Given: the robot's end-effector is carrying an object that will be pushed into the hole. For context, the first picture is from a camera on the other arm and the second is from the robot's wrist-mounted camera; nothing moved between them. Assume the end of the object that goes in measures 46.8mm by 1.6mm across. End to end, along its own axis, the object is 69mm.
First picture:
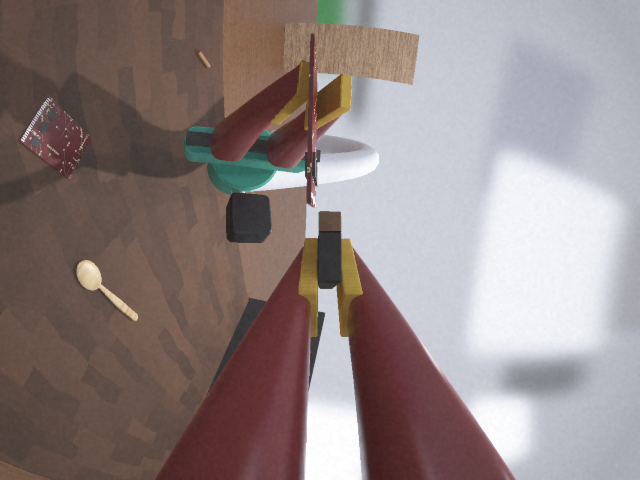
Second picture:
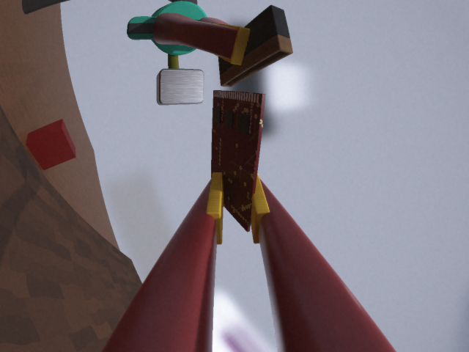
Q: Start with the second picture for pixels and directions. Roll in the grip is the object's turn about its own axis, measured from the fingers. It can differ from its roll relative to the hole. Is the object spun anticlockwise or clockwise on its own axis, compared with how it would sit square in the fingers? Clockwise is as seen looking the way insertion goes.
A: clockwise
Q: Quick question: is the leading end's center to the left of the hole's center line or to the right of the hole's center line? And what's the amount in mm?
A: 8.7 mm left
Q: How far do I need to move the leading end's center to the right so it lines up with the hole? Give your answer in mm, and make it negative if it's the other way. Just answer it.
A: 8.7
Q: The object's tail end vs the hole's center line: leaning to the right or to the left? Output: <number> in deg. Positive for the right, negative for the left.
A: -9.5
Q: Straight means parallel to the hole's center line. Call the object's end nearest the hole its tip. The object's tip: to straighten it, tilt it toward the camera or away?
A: Away, by 15.4°.
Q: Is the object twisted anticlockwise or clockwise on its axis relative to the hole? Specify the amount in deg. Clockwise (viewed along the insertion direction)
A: 0.7° clockwise
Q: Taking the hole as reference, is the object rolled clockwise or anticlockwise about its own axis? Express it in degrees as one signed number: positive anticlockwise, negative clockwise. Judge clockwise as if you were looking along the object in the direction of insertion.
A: -0.7
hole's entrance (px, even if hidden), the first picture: [327, 230]
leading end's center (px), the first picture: [312, 206]
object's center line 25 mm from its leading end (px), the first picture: [312, 148]
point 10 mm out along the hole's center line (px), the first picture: [327, 208]
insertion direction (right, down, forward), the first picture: [-0.01, 0.98, -0.22]
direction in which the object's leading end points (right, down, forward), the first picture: [-0.01, 1.00, 0.09]
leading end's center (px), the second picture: [234, 91]
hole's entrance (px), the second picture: [250, 71]
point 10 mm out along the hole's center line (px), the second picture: [252, 90]
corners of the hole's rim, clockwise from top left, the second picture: [224, 85], [280, 51], [287, 53], [230, 85]
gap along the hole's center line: 9.3 mm
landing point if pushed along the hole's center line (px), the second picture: [232, 74]
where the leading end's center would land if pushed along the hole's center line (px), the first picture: [311, 227]
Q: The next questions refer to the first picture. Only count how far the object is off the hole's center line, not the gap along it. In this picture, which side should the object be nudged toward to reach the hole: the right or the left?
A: It should be nudged toward the right.
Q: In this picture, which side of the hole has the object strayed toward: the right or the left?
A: It has strayed toward the left.
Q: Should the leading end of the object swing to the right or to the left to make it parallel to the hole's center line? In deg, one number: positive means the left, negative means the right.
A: -0.2
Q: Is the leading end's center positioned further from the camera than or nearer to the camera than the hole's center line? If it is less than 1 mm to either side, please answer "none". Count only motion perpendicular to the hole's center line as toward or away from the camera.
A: nearer
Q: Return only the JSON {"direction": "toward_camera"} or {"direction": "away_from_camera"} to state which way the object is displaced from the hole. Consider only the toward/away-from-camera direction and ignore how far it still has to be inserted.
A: {"direction": "toward_camera"}
